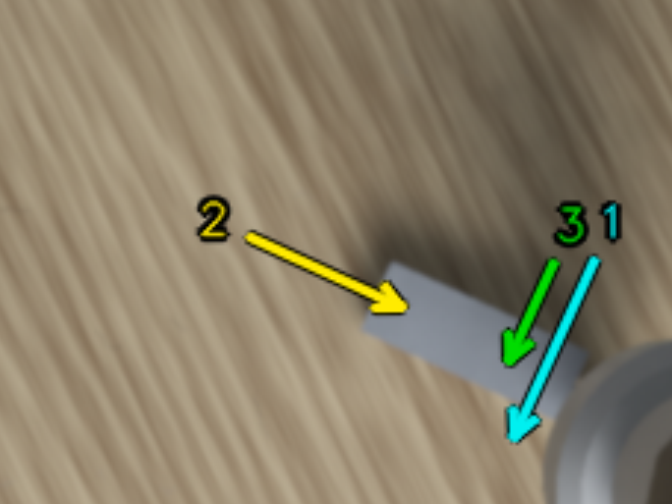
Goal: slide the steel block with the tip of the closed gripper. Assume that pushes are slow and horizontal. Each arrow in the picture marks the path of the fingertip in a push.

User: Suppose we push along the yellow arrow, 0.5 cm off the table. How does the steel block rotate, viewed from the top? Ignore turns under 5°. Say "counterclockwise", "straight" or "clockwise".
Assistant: straight
